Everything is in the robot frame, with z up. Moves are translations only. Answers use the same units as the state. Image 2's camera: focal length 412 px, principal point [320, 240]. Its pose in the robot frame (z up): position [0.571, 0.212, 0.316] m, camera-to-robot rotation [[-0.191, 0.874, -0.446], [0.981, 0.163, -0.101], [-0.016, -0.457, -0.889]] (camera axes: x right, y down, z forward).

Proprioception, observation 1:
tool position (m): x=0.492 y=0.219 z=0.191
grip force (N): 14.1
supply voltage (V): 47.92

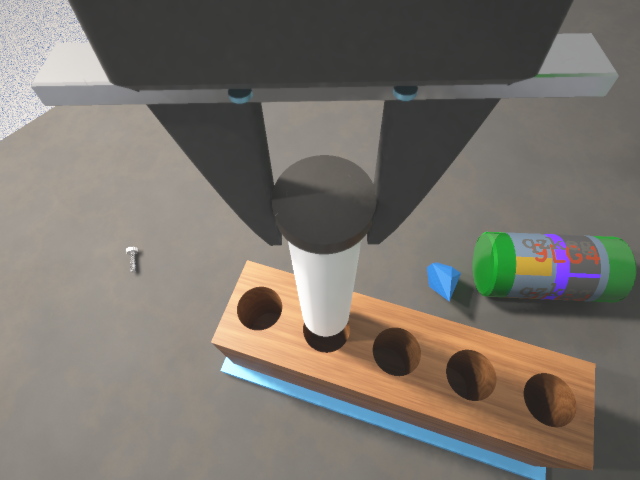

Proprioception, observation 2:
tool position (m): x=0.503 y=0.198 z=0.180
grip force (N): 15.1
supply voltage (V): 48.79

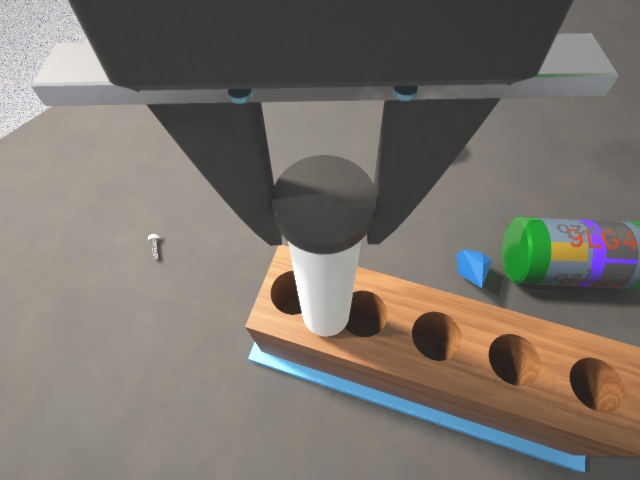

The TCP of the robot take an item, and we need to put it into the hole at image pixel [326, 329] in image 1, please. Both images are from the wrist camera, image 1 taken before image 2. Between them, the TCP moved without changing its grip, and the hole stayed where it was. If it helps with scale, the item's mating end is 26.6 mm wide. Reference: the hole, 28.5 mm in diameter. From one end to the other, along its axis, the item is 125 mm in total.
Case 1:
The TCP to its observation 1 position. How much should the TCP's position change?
x=-0.011 y=0.021 z=0.011
